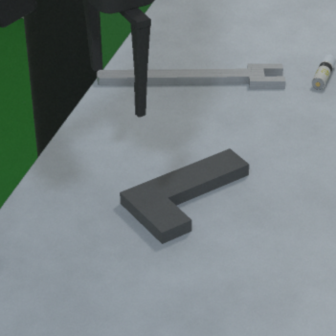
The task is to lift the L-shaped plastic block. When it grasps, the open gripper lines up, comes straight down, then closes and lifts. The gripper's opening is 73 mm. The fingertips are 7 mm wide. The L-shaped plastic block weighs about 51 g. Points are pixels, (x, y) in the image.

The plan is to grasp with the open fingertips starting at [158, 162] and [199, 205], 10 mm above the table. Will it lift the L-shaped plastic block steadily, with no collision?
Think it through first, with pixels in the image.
Way in: clear.
The fingers overlap it by 3 mm from their tips.
Width at the pads: 29 mm
Once gripped, the pads press on it about 5° from head-on.
Weight: about 51 g
Center of mass: [181, 192], 9 mm horizontally from the middle of where it's gripped
The pads can hold that.
Answer: Yes
